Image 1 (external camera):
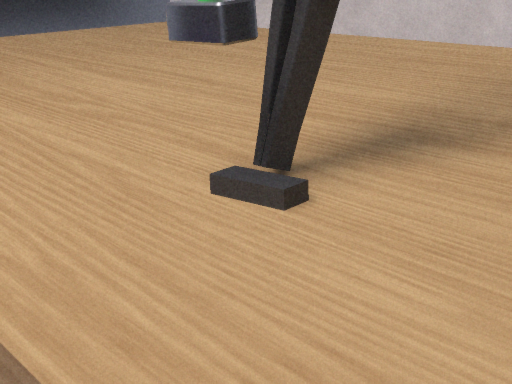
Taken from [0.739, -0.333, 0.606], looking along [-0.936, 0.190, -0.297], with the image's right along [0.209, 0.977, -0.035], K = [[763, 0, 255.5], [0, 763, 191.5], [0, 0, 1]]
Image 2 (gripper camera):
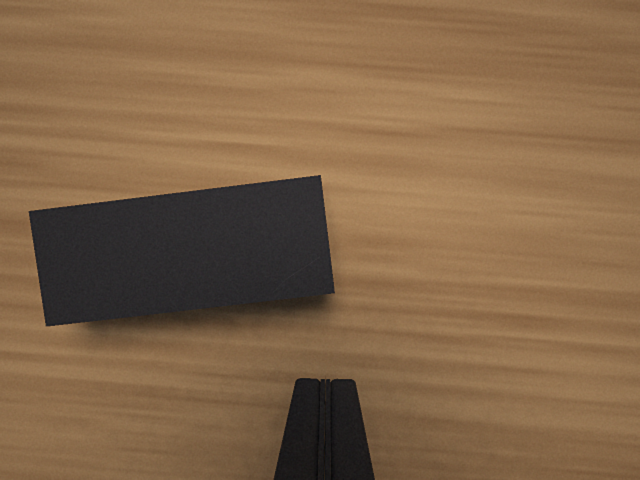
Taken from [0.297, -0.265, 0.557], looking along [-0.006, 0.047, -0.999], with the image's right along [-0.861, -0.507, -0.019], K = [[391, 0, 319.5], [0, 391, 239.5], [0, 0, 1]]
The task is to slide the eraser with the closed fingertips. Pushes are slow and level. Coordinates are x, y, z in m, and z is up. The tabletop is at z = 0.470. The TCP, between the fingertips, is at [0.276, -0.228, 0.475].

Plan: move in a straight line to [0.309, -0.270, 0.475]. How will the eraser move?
It slides, and turns counterclockwise by about 50° (seen from above).
